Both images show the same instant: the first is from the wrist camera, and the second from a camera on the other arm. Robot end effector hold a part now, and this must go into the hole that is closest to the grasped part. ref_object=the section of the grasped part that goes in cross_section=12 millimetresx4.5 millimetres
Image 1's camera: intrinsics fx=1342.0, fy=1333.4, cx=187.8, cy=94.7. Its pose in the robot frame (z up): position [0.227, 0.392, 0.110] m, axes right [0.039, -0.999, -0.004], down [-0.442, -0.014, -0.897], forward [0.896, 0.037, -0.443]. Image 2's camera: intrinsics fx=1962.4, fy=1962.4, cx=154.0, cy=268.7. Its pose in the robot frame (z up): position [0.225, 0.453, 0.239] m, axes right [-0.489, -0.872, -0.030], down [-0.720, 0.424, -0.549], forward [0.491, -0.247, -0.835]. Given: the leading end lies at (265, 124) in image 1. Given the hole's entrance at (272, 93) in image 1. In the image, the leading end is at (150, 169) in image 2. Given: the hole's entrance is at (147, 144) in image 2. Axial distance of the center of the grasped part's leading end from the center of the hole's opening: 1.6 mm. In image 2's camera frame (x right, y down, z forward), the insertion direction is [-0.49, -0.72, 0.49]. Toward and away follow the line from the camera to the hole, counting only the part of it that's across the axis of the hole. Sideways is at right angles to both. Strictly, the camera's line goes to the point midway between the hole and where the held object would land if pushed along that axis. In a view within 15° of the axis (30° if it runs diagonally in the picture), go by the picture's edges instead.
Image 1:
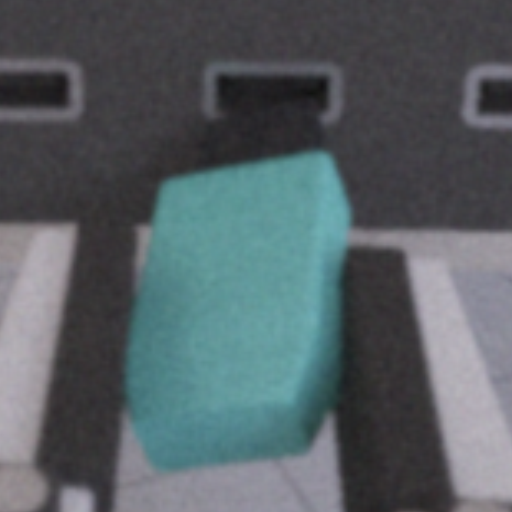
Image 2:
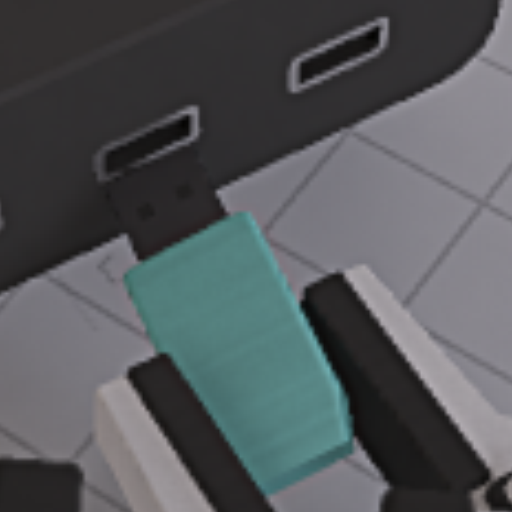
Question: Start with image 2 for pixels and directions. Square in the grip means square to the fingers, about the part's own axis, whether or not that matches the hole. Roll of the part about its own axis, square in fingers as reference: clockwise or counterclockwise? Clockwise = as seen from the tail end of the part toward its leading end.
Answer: Counterclockwise
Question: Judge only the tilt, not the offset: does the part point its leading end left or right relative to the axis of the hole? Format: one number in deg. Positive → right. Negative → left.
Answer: +8
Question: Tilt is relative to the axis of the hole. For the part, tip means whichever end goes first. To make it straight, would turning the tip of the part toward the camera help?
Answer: No
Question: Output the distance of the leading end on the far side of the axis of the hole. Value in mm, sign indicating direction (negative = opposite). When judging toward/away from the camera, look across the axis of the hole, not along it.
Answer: +2.5
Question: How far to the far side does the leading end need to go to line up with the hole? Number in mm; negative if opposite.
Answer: -2.5
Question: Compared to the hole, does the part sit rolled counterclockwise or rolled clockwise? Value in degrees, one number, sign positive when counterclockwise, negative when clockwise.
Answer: +18
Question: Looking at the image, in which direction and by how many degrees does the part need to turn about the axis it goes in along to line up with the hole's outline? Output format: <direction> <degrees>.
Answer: clockwise 18
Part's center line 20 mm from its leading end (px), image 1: (247, 249)
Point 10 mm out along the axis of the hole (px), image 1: (274, 137)
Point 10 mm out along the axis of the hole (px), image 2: (188, 201)
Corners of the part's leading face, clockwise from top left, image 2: (102, 186), (188, 140), (197, 153), (112, 198)
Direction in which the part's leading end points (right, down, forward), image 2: [-0.40, -0.84, 0.37]
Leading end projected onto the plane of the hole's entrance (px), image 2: (143, 160)
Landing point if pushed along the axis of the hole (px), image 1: (265, 117)
